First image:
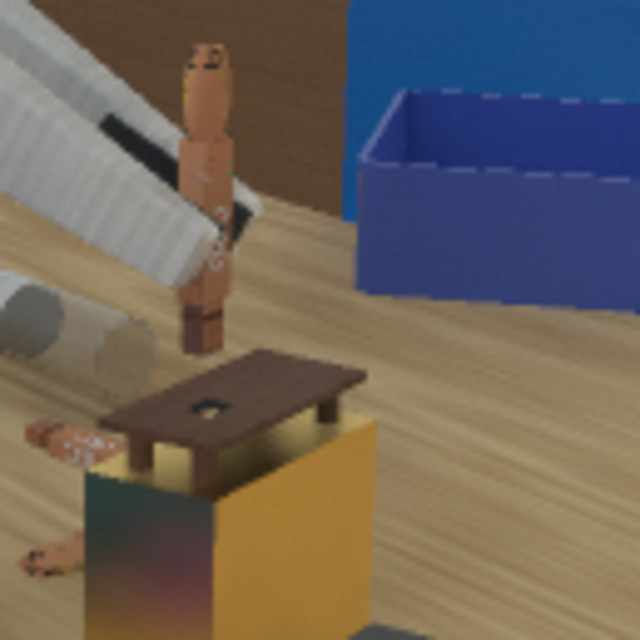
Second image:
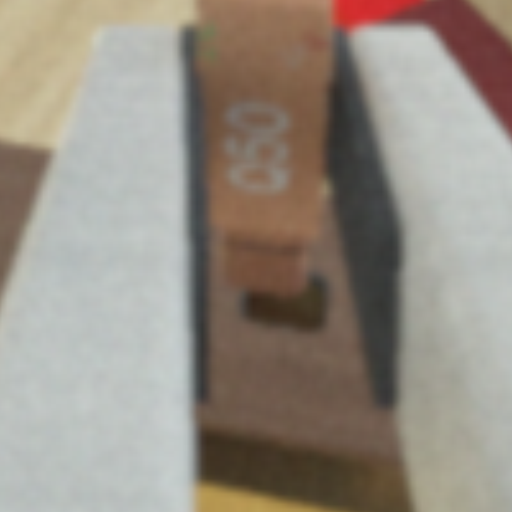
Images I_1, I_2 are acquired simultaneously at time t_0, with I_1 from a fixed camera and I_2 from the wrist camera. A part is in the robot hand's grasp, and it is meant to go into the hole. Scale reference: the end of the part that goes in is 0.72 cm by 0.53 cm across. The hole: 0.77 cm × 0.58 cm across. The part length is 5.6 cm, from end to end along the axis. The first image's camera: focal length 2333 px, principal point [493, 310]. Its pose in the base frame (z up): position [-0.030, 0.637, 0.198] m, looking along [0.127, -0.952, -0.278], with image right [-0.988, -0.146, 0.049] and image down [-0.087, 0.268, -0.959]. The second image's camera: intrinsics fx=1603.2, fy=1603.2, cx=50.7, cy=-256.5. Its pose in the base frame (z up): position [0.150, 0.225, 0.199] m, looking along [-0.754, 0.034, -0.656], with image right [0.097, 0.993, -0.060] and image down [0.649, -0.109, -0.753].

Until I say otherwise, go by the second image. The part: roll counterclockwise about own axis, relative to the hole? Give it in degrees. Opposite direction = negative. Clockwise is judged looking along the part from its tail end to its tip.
2
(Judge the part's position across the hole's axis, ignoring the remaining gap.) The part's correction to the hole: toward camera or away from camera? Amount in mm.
Away from camera, 2.8 mm.
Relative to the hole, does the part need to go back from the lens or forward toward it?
Back from the lens, 2.8 mm.
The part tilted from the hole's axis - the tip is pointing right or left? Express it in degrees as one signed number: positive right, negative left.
1
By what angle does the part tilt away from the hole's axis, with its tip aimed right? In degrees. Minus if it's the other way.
1
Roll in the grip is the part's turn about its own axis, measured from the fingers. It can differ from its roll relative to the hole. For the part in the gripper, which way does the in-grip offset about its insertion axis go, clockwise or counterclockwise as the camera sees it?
clockwise
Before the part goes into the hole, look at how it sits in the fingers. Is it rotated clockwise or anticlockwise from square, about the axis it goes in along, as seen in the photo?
It's rotated clockwise from square.
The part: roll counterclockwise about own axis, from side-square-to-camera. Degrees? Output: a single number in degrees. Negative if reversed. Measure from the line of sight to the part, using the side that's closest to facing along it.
-5
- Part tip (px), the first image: [201, 351]
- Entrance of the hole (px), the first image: [208, 407]
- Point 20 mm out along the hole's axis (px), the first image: [210, 302]
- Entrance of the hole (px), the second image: [284, 297]
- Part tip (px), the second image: [264, 265]
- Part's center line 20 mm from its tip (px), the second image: [265, 131]
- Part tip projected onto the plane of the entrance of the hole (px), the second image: [261, 322]
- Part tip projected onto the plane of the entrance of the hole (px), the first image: [200, 401]
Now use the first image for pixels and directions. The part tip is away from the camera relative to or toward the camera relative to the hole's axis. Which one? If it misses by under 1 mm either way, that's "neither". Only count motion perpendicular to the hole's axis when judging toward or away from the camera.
Away
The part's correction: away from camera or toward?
Toward the camera.
